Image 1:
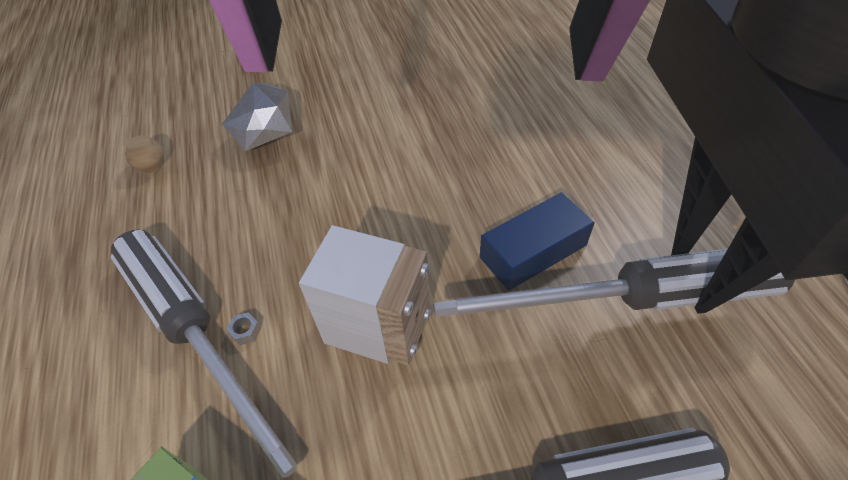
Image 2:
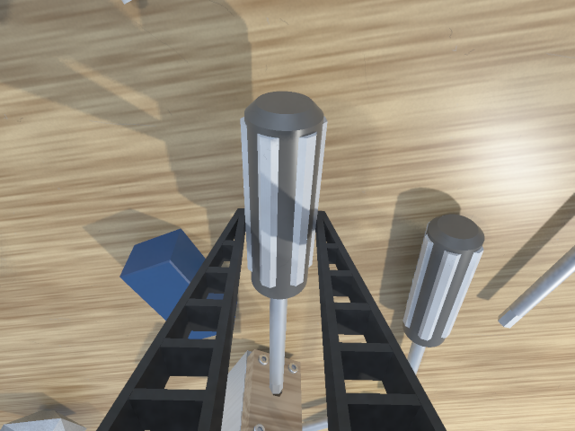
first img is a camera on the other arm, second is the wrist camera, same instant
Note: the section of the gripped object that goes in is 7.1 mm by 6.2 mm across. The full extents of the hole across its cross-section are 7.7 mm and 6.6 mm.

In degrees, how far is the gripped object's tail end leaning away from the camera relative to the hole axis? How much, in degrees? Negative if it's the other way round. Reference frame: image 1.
+12

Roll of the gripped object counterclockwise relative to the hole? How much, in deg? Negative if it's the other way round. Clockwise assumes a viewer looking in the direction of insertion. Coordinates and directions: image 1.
0

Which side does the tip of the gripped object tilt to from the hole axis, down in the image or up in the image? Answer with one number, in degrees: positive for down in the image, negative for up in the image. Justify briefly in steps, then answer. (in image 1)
Tip at [433, 309]
50 mm back along its center line: [547, 296]
If it were straight, that would be at [549, 343]
The difference has a component of 46.2 px up in the image
At about 2.37 px/mm, that's 46.2 / 2.37 = 19.5 mm
Its tail end leans asin(19.5 / 50) = 23° that way, so its tip points down in the image
Final answer: +23
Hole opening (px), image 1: [417, 315]
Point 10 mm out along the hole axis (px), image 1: [439, 321]
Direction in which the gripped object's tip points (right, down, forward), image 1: [-0.99, 0.12, -0.02]
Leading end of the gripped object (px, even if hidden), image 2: [276, 388]
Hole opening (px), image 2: [276, 390]
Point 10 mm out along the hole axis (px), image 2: [285, 381]
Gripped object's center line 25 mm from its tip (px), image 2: [276, 363]
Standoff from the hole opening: 6.3 mm
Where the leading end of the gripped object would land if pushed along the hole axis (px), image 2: [270, 393]
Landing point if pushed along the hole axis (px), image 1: [420, 305]

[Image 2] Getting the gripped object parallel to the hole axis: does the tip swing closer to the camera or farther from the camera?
Closer
